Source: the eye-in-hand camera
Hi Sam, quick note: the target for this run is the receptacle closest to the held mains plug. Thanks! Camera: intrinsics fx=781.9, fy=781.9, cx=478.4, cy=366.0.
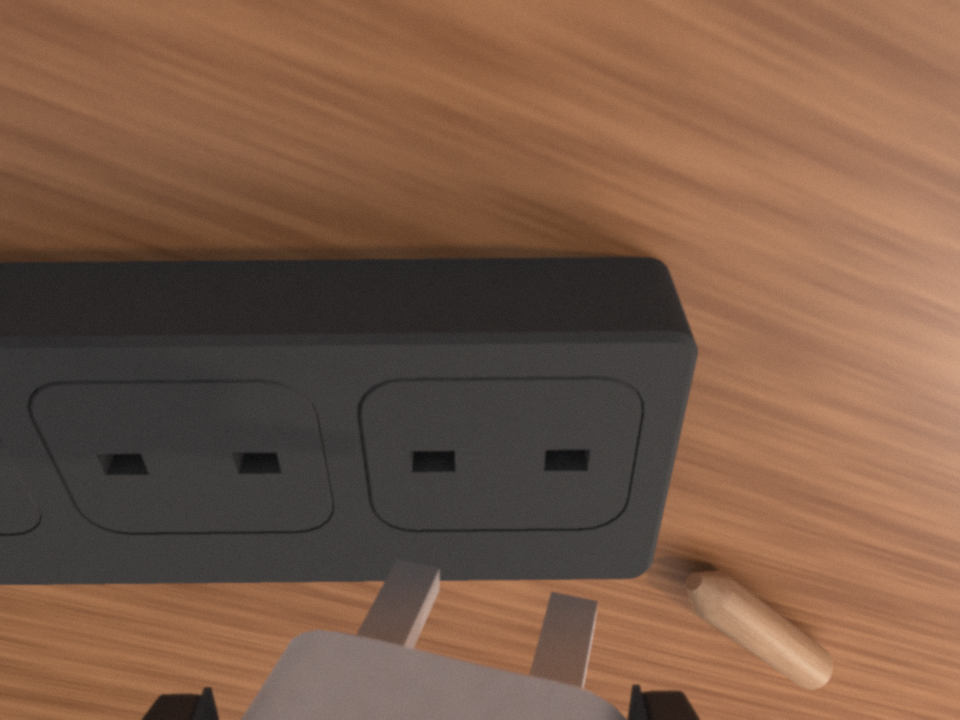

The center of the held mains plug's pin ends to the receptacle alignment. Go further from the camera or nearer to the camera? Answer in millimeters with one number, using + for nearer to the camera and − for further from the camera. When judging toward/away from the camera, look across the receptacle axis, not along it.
-1
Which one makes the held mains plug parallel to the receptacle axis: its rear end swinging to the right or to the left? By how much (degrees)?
Right, 15 degrees
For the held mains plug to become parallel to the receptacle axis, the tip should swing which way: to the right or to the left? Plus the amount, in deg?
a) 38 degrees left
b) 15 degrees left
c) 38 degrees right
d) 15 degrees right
b
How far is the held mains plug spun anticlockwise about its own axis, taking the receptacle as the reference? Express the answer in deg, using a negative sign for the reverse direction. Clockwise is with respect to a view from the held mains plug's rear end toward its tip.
0
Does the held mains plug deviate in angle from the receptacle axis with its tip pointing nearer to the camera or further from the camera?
Further
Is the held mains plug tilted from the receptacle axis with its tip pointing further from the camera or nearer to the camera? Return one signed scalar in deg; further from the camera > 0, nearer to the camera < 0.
13
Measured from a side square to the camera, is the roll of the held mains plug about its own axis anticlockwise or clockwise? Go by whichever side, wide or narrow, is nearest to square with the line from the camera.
Anticlockwise
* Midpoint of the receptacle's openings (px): x=499, y=461
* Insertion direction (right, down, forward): [-0.01, -0.63, 0.78]
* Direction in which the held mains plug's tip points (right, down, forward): [0.26, -0.43, 0.87]
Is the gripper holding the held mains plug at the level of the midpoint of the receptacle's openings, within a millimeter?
No
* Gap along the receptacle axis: 25 mm
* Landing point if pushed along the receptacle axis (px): x=491, y=456
